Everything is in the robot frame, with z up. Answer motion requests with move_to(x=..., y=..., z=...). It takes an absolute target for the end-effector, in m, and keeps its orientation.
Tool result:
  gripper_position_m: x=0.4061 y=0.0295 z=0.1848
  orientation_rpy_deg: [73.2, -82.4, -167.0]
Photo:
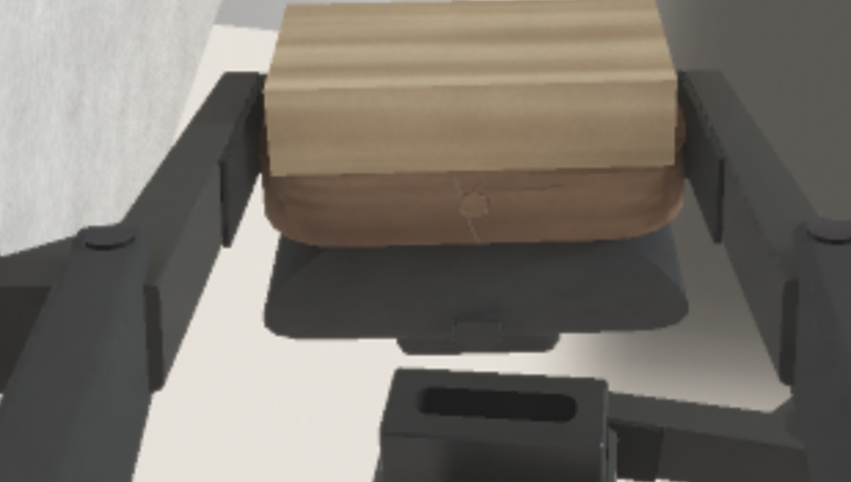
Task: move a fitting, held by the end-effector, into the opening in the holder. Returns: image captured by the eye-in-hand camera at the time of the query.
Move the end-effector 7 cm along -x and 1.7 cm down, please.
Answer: move_to(x=0.3361, y=0.0295, z=0.1678)
